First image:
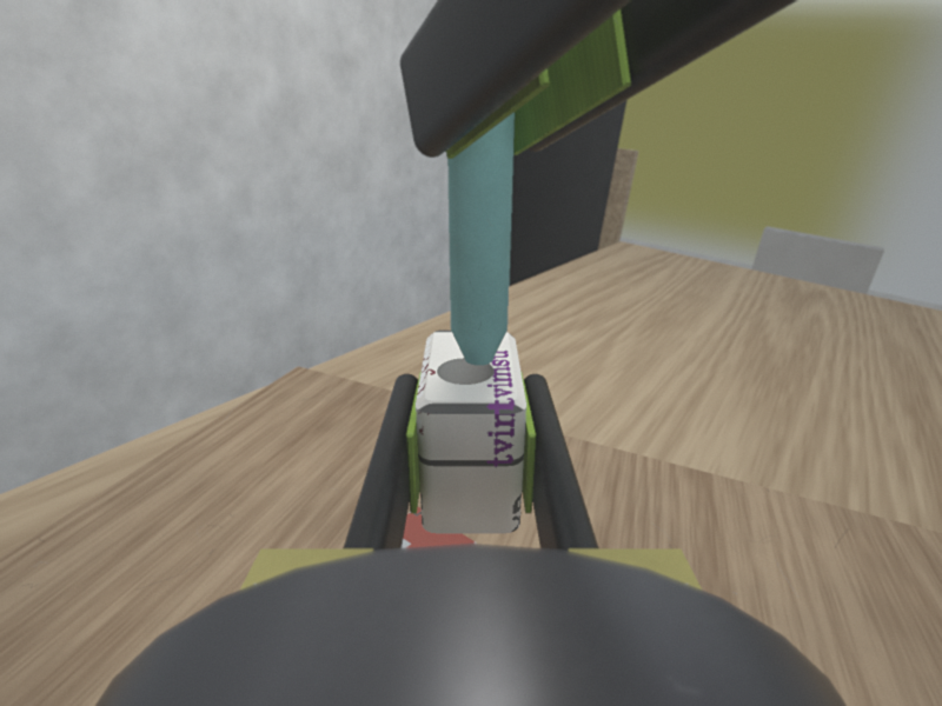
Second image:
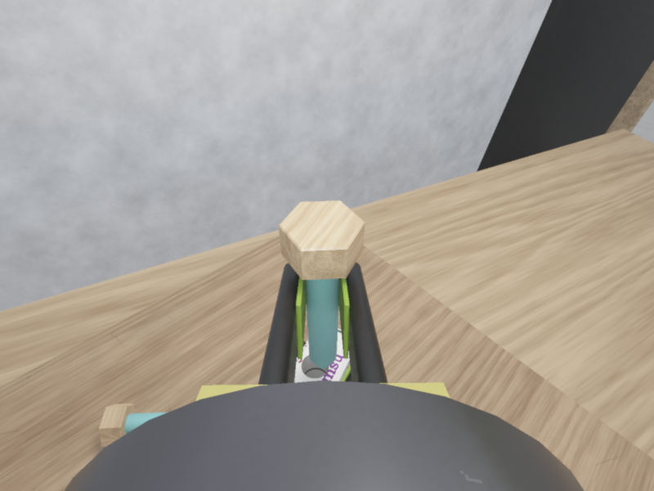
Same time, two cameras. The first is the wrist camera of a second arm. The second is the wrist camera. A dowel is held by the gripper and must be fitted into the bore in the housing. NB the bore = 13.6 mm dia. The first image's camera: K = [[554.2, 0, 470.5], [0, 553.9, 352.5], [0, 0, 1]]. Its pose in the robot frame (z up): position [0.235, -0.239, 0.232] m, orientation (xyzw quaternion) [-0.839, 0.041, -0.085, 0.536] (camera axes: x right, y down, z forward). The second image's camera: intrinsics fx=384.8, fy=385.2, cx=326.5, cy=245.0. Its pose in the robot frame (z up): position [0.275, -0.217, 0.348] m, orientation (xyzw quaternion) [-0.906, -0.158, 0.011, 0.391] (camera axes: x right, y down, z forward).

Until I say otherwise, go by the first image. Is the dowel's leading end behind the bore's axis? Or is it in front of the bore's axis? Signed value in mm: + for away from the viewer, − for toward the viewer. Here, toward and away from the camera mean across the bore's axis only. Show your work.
The first image: leading end at [478, 359], bore at [465, 370]
The second image: leading end at [323, 362], bore at [315, 365]
Let g be the gap along the axis, d the offset away from the first image's camera, and s the offset to the right in the first image
s ≈ 3.2 mm
In the first image it looks 2.8 mm out along the axis: 0.88 g + 0.47 d - 0.01 s = 2.8
In the second image it looks 1.4 mm out along the axis: 0.49 g + 0.76 d - 0.43 s = 1.4
Solving: g = 1.9 mm, d = 2.4 mm
So: 2.4
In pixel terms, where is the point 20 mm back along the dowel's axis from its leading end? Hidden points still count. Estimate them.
[479, 278]
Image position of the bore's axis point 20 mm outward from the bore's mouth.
[465, 290]
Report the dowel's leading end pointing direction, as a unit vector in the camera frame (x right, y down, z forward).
[0.00, 0.90, 0.44]
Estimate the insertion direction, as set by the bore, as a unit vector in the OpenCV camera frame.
[0.00, 0.90, 0.44]
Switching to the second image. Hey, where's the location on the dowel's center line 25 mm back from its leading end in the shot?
[322, 332]
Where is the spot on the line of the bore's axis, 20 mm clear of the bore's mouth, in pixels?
[314, 342]
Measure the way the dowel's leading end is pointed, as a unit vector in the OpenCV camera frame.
[0.00, 0.73, 0.68]
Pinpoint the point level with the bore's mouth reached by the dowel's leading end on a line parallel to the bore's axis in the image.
[323, 364]
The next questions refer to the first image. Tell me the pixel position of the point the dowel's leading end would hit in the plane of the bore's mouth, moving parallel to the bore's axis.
[478, 366]
